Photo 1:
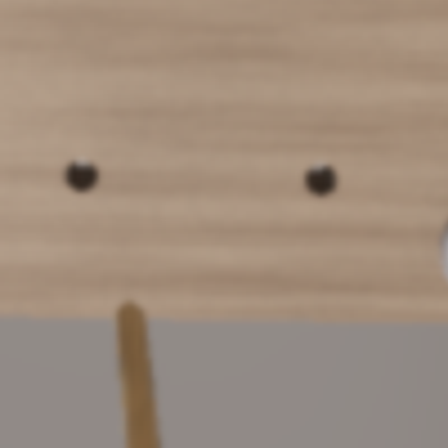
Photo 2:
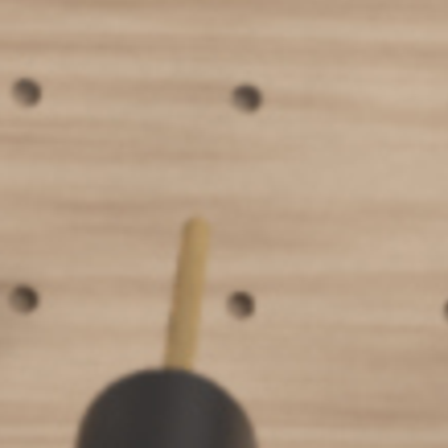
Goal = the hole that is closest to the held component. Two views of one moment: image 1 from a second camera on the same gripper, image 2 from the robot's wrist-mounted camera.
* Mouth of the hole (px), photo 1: (81, 176)
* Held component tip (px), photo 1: (128, 302)
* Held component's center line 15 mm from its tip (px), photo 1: (138, 396)
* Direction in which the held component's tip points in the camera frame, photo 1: [-0.05, -0.20, 0.98]
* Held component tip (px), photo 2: (198, 215)
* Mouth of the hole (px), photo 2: (246, 98)
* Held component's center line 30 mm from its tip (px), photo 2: (172, 409)
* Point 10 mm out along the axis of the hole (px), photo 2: (250, 144)
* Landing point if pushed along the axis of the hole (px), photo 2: (195, 96)
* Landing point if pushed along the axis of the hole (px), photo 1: (137, 178)
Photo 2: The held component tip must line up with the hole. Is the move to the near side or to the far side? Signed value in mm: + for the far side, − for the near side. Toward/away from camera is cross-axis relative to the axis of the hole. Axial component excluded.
+0.4
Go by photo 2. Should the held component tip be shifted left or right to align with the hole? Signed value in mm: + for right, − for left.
+3.7
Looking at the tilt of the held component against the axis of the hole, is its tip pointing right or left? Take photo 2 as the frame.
Right
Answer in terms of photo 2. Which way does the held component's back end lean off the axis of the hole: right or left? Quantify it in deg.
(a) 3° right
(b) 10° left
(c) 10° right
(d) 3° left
d
